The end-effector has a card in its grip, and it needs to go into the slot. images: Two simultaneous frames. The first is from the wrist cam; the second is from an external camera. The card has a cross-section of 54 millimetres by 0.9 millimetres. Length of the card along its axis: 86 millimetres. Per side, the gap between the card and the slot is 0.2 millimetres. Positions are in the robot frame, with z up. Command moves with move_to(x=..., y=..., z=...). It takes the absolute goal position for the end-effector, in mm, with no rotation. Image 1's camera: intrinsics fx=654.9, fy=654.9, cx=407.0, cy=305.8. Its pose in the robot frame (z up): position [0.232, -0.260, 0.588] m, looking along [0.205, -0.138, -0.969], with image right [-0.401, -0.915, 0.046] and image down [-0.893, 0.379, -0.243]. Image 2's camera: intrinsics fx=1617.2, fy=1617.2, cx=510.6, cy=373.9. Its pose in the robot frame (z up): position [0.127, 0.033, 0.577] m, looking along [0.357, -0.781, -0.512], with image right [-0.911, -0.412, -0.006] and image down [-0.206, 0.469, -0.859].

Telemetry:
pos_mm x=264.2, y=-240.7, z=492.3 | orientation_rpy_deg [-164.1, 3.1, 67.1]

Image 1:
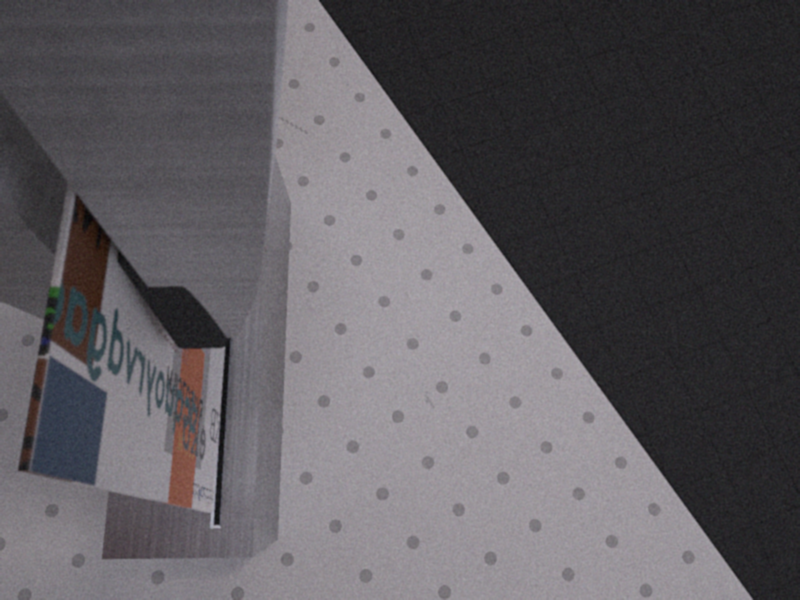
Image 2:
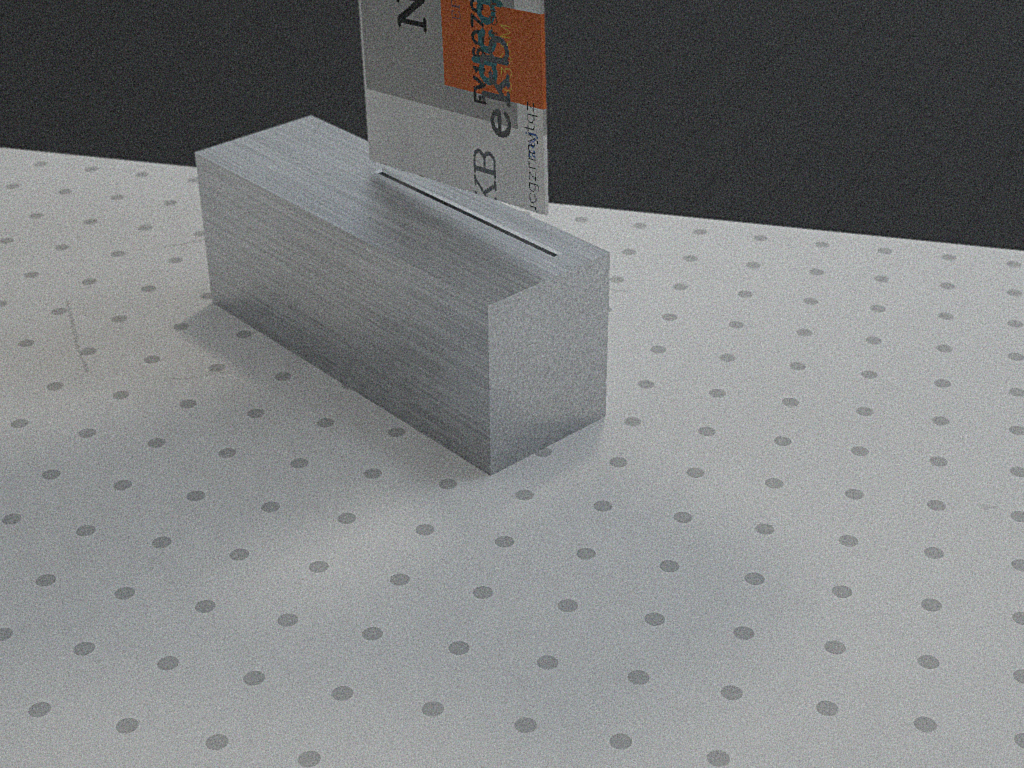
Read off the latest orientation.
[-164.1, 3.1, 67.1]

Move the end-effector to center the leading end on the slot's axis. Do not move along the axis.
move_to(x=261.7, y=-239.6, z=492.3)
